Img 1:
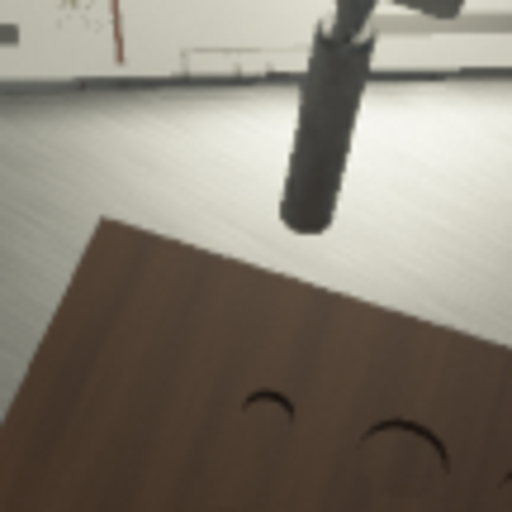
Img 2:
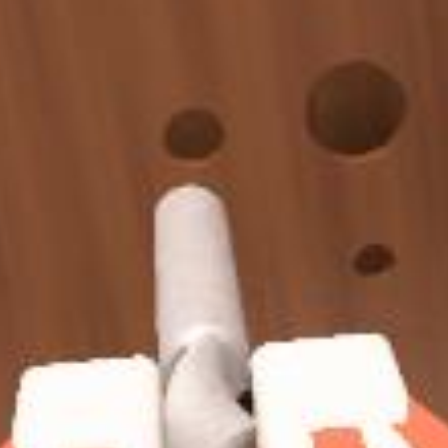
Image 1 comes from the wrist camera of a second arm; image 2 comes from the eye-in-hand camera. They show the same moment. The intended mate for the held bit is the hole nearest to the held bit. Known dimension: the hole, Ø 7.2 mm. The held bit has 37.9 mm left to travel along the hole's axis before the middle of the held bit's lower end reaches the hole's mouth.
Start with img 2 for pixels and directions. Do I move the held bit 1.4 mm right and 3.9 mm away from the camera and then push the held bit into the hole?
Yes. It's already straight, so go ahead.
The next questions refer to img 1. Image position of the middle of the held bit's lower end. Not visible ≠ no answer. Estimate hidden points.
(305, 217)
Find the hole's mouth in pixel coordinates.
(268, 412)
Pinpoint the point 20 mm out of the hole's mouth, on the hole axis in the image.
(287, 329)
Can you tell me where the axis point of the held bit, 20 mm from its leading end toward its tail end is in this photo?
(330, 105)
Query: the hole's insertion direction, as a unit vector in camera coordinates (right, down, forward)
[-0.01, 0.59, 0.81]
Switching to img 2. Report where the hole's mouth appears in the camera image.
(194, 137)
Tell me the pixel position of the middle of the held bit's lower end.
(190, 218)
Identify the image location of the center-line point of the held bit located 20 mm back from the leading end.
(199, 305)
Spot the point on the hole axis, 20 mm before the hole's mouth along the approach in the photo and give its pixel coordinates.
(201, 193)
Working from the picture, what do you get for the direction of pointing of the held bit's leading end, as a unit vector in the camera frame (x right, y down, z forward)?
[0.04, -0.40, 0.92]
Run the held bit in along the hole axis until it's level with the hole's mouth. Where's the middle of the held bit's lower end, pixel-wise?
(178, 107)
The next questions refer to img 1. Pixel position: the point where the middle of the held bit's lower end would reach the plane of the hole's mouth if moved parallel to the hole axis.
(268, 386)
